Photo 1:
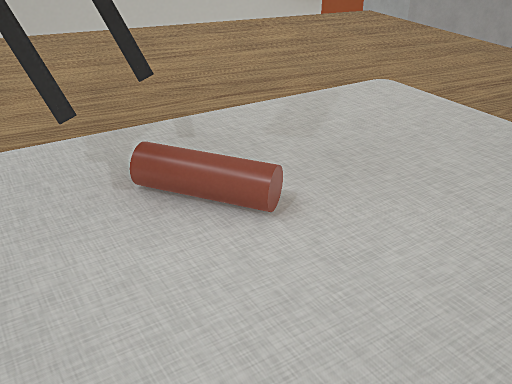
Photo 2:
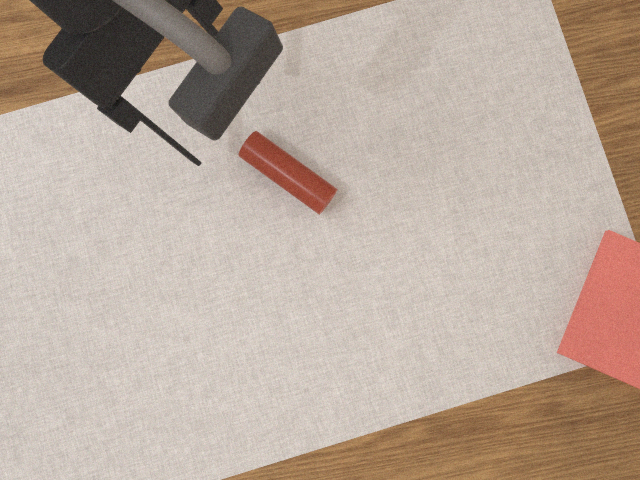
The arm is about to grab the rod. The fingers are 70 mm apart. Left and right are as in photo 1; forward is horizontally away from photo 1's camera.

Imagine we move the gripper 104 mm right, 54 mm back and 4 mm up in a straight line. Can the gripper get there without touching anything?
Yes
